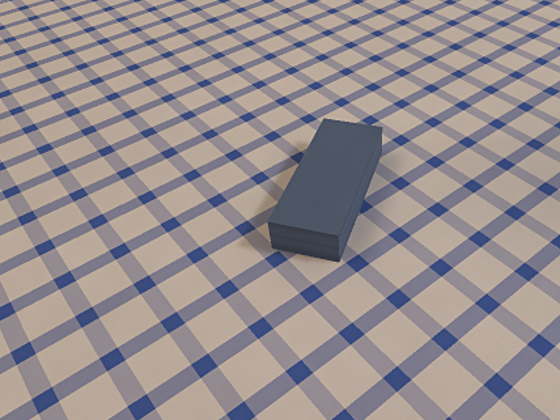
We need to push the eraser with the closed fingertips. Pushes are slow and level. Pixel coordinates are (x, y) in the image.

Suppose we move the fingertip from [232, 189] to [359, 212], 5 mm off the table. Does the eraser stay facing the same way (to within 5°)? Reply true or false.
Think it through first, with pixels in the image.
In the image, it goes mostly right.
The center of mass is at [330, 183].
The push's line passes below the center of mass.
Pushing right, below the center of mass, turns it counterclockwise.
Answer: false
